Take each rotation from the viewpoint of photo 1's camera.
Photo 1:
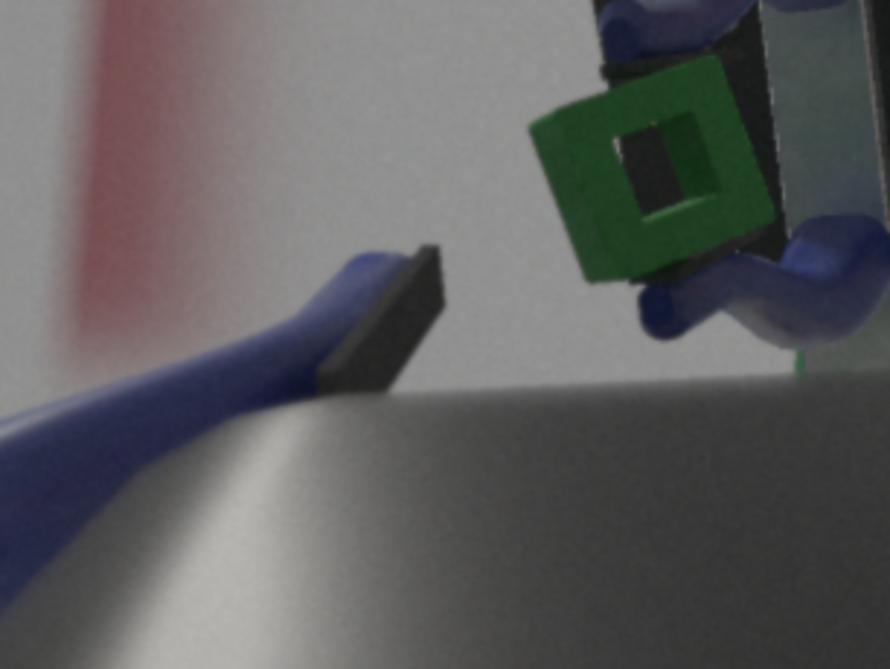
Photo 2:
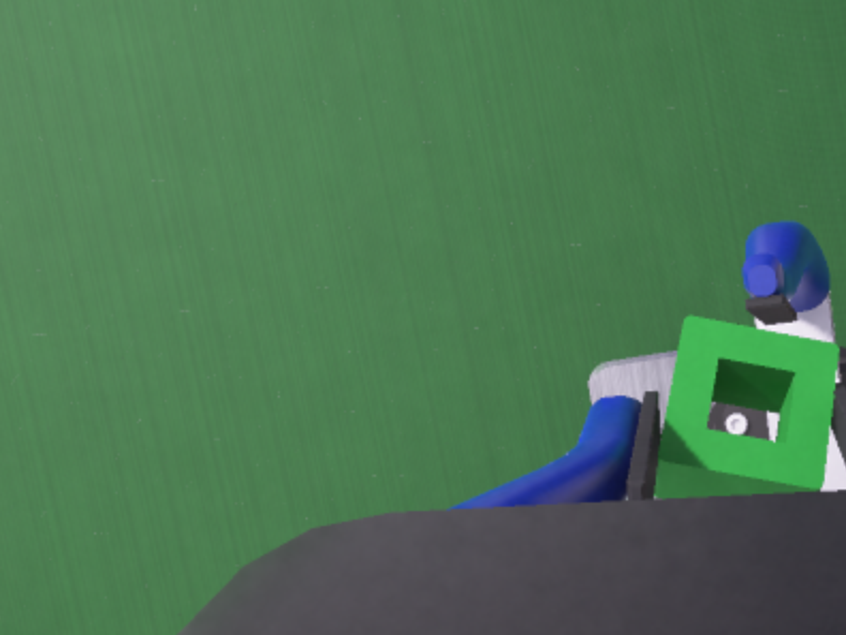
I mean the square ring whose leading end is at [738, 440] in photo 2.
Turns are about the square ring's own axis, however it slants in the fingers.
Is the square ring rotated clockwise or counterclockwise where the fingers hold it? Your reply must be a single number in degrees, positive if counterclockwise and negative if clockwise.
11

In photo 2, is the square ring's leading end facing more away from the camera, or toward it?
Away

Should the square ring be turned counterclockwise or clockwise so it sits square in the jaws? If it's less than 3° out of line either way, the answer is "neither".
Clockwise
